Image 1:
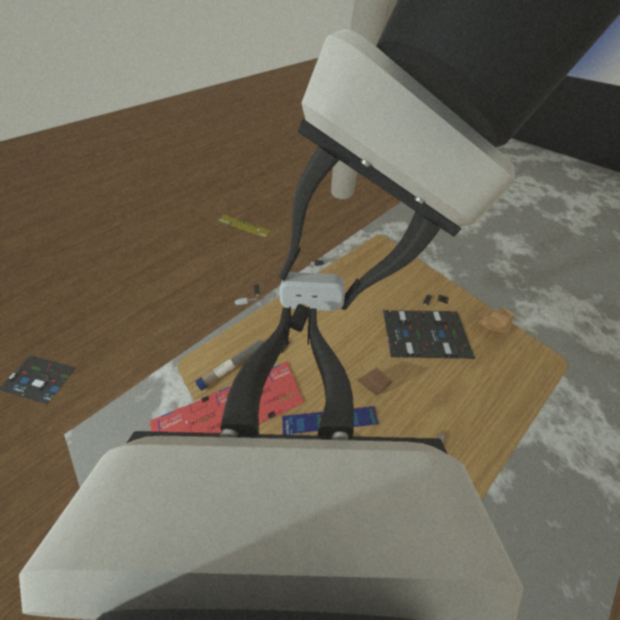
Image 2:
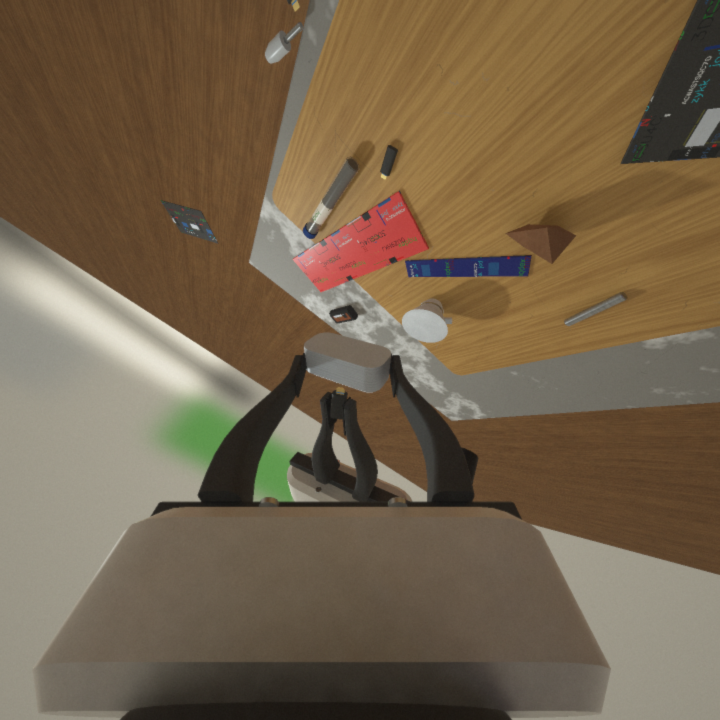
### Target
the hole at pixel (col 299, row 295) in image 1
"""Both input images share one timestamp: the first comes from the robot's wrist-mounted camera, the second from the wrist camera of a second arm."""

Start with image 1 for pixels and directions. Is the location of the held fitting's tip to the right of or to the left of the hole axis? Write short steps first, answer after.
Tip at (304, 304), hole at (299, 295)
Gap along the axis ≈ 11.0 mm
Pushed straight in, it lands at (306, 296)
Its miss has a component of 7.0 px right
Scale that way ≈ 1.36 px/mm
Offset = 7.0 / 1.36 = 5.1 mm
Answer: right
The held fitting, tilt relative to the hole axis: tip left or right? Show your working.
Tip at (304, 304)
20 mm back along its center line: (297, 321)
If it were straight, that would be at (301, 322)
The difference has a component of 4.2 px left
At about 1.61 px/mm, that's 4.2 / 1.61 = 2.6 mm
Its rear end leans asin(2.6 / 20) = 7° that way, so its tip points right
Answer: right
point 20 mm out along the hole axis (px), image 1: (295, 311)
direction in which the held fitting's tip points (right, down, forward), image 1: [0.21, -0.55, 0.81]
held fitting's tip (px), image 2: (340, 388)
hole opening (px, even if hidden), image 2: (332, 371)
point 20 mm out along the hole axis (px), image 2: (333, 397)
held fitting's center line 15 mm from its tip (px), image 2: (338, 405)
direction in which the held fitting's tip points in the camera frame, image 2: [0.14, -0.80, -0.58]
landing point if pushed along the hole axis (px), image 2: (340, 373)
